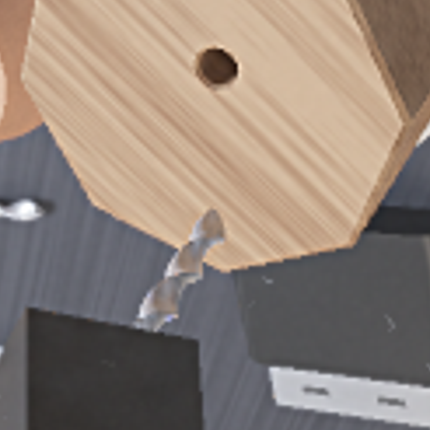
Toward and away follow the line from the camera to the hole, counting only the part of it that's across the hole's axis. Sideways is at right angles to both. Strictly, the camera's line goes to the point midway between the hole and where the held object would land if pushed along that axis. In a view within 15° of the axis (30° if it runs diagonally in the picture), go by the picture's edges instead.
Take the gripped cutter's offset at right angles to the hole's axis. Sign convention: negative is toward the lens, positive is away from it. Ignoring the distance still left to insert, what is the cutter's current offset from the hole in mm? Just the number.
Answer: 4.7

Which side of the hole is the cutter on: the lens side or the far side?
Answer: the far side

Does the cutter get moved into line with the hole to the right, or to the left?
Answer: left

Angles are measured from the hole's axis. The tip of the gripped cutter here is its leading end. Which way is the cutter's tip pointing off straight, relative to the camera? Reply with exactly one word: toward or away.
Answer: away

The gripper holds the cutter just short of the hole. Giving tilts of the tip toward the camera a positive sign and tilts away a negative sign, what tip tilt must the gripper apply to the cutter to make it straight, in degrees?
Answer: +15.8°
